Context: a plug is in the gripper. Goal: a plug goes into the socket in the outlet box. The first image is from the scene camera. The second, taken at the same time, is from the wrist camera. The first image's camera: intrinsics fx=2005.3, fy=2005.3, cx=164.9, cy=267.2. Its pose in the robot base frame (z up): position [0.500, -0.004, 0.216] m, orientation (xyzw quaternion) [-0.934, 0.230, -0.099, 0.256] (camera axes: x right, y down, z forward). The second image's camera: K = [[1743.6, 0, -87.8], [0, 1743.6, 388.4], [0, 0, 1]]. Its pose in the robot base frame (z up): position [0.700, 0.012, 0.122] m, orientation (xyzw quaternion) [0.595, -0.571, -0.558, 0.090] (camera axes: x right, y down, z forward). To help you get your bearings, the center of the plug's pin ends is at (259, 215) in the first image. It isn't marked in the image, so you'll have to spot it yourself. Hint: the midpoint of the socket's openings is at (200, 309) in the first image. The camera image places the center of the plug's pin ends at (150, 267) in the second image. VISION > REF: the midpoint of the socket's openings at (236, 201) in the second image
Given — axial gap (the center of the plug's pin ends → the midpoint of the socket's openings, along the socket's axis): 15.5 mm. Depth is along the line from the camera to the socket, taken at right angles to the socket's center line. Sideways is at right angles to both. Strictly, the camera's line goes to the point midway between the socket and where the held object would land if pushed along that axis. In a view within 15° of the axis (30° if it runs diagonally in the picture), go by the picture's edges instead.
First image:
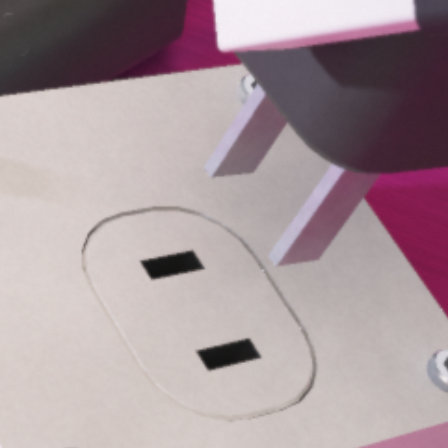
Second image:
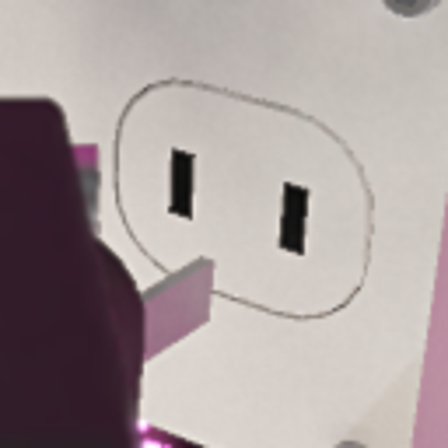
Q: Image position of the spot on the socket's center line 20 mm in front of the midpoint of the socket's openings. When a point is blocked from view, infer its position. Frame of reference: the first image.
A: (276, 190)
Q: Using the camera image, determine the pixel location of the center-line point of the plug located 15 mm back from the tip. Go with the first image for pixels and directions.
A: (329, 113)
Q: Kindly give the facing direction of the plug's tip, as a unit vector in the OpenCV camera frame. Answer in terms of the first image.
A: [-0.44, 0.67, 0.60]
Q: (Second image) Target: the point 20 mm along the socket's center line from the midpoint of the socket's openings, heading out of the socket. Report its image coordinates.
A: (126, 291)
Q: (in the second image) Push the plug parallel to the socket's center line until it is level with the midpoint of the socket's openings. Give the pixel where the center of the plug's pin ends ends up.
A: (234, 198)
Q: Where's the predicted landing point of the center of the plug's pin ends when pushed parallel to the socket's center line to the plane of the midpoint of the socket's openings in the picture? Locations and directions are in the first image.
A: (200, 306)
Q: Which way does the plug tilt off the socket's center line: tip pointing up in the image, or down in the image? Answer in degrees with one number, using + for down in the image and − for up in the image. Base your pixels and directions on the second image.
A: 6
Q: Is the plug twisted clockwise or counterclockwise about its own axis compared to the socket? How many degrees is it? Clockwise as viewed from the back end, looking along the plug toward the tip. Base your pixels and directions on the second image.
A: 1° counterclockwise
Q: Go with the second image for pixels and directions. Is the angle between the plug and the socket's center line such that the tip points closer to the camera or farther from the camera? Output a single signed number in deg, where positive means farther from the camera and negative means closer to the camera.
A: 3
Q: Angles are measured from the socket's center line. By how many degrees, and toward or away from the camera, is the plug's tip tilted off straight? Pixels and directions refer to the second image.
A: 3 degrees, away from the camera.
